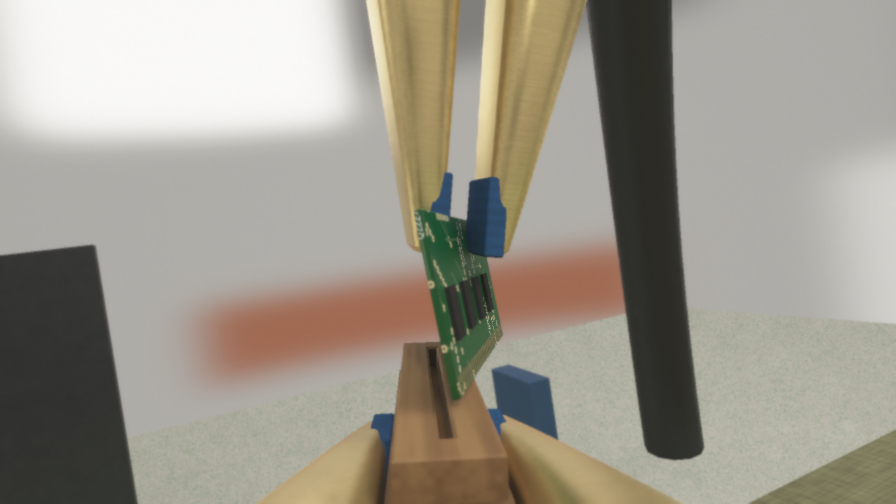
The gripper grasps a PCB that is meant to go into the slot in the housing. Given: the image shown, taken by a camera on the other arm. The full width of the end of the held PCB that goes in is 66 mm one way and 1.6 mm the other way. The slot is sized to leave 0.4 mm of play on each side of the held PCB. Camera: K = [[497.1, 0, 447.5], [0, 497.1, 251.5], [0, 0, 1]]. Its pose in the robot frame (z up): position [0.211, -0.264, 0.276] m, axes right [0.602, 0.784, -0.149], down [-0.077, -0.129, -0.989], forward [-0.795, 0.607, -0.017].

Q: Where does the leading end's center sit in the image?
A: (484, 359)
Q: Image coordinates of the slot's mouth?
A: (437, 378)
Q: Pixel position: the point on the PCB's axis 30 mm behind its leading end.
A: (459, 242)
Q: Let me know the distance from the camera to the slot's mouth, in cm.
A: 11.8 cm
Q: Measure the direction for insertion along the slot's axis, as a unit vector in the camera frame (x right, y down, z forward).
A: [0.02, 1.00, 0.03]
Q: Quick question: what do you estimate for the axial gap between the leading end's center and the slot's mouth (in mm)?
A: 2 mm
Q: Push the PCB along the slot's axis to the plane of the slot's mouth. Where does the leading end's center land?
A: (484, 366)
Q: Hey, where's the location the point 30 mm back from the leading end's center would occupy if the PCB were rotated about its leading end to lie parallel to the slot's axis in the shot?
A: (481, 239)
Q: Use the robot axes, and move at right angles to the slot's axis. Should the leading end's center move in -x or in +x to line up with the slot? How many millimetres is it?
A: +x, 1 mm
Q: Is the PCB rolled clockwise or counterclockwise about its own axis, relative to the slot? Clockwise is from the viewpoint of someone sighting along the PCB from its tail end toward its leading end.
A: Clockwise
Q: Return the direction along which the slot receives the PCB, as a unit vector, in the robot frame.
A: [-0.09, -0.09, -0.99]
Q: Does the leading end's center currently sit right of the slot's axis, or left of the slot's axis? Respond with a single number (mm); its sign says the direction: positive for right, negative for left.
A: +11
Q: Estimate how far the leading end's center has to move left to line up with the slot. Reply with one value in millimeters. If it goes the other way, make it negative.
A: +11
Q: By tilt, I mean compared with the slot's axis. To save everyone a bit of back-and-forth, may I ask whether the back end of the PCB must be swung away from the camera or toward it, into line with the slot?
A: Toward
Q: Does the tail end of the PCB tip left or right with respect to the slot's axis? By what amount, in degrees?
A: Left, 10°
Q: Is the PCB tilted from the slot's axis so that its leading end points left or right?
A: Right
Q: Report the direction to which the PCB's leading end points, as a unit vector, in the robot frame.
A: [0.07, 0.01, -1.00]
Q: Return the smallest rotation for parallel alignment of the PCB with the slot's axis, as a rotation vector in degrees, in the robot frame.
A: [-6, 9, 0]
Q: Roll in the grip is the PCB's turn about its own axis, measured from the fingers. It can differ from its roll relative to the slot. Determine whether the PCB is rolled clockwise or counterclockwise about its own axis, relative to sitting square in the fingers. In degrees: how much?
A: Clockwise, 30°
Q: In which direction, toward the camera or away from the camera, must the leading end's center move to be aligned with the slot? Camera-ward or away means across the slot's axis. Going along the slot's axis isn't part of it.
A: Toward
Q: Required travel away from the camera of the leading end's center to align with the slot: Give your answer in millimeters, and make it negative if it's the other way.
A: -10
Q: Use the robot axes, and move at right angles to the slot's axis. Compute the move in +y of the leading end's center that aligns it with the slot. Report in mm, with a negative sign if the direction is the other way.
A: -15
